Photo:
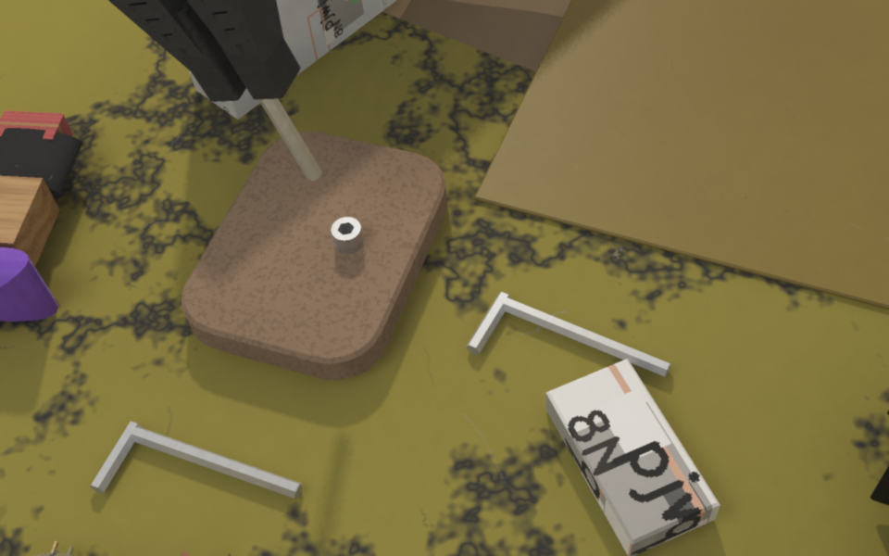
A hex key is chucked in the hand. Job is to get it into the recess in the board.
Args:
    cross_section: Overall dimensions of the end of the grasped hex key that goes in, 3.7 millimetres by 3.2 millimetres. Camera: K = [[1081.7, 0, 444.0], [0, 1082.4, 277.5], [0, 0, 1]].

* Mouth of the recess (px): [345, 228]
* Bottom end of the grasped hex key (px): [315, 176]
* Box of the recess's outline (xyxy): [337, 222, 354, 234]
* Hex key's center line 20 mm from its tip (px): [275, 110]
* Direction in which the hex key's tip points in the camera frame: [0.35, 0.64, 0.69]
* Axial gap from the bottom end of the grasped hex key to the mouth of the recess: 19.9 mm
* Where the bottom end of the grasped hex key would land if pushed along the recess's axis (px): [328, 230]
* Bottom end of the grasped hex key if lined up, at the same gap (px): [333, 173]
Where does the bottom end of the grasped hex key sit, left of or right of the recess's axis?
Left
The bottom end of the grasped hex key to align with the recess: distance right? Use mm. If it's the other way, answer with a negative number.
4.1
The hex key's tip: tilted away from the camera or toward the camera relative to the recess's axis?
Toward
